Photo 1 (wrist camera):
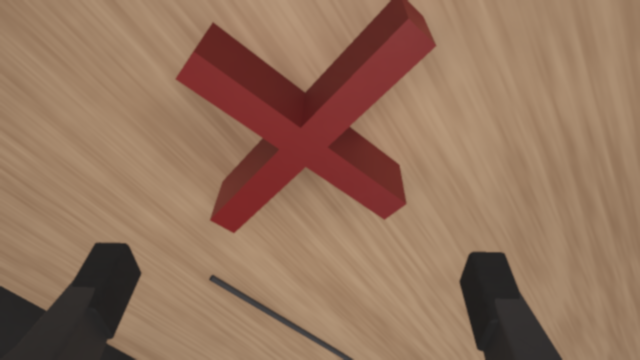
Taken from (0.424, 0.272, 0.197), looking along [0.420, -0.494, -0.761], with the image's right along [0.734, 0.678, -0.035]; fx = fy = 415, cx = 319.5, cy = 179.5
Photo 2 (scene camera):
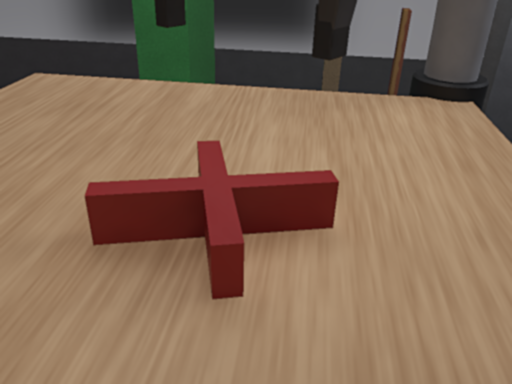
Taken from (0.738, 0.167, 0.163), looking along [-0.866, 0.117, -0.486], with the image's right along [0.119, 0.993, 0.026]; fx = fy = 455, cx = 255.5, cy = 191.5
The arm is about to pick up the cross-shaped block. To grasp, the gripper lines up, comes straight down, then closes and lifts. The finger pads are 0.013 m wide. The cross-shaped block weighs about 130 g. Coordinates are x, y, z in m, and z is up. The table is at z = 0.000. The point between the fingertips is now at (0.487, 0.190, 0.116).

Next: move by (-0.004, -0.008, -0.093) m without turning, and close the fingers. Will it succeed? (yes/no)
yes

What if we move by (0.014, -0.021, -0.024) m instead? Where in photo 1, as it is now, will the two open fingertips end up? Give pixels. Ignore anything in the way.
(167, 250) and (424, 257)

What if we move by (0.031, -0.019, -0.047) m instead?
(219, 227) and (444, 232)
